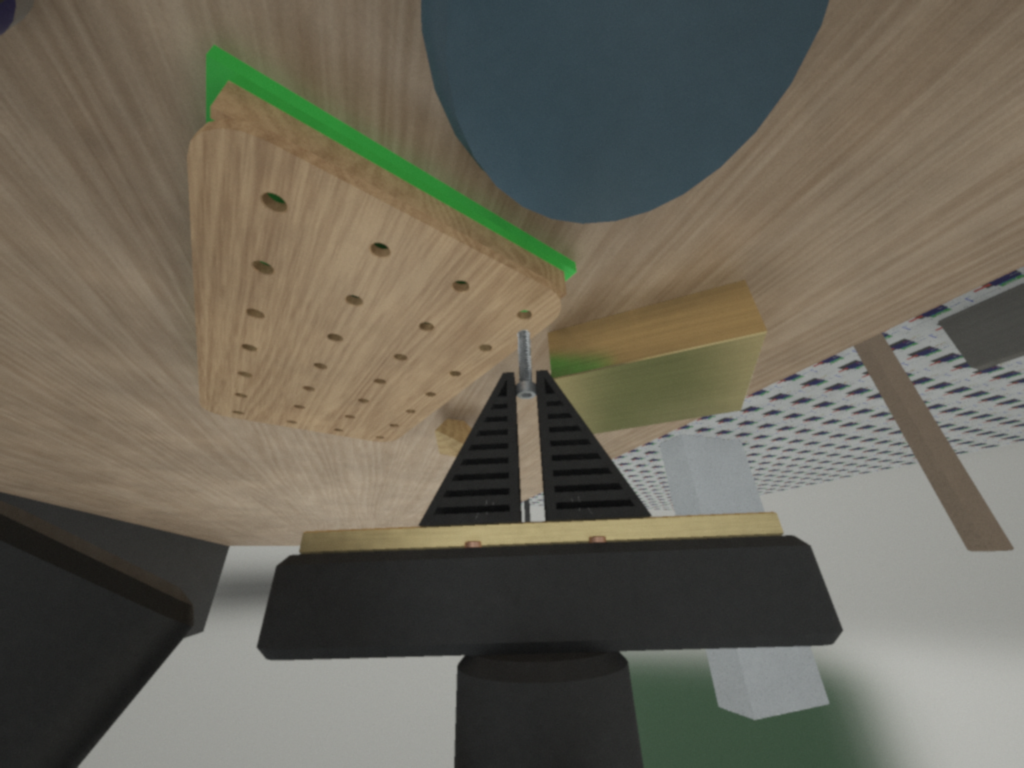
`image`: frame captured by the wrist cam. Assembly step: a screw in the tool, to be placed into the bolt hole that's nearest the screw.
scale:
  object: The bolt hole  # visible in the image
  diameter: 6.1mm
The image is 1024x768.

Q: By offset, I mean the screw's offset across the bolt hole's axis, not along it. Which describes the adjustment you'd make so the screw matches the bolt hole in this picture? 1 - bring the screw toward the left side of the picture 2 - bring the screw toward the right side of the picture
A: 2
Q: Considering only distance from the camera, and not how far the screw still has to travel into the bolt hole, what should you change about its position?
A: Move it farther from the camera
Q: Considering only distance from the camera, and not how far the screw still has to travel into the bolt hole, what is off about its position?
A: It is too close to the camera
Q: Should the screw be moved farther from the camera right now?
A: Yes
